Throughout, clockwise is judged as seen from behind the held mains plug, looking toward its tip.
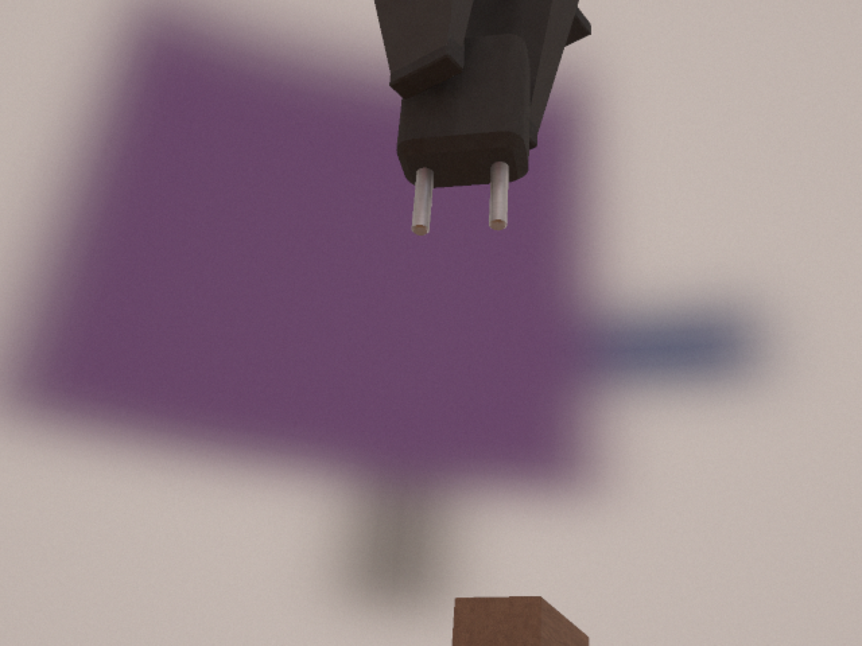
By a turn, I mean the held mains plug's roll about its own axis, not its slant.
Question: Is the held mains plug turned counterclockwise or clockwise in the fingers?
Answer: counterclockwise
